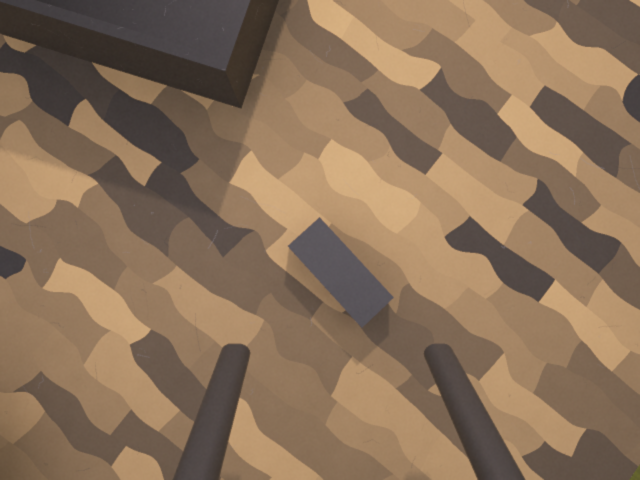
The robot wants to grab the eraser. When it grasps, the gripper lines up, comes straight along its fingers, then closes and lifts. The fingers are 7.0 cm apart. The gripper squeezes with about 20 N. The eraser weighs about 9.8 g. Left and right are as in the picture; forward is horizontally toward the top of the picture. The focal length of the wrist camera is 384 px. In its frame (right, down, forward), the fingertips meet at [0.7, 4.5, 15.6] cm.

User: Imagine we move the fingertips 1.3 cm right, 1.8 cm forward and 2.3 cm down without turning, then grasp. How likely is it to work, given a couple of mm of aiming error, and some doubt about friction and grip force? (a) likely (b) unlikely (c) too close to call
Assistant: b

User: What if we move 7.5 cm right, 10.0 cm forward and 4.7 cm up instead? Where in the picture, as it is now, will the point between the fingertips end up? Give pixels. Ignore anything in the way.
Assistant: [586, 53]
